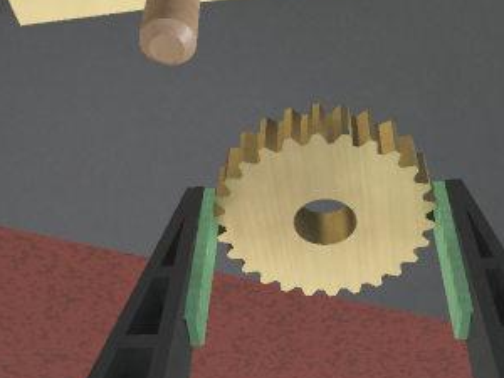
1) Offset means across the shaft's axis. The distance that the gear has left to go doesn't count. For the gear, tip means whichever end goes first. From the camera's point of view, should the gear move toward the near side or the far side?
Toward the near side.

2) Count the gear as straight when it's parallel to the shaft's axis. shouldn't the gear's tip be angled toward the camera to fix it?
yes

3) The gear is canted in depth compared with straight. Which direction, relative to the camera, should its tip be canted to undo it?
Toward the camera

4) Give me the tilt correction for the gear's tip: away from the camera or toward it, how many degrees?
Toward the camera, 5°

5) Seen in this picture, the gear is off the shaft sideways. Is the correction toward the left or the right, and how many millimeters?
Toward the left, 29 mm

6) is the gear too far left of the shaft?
no

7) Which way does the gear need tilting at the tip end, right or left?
Left

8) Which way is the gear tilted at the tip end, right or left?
Right
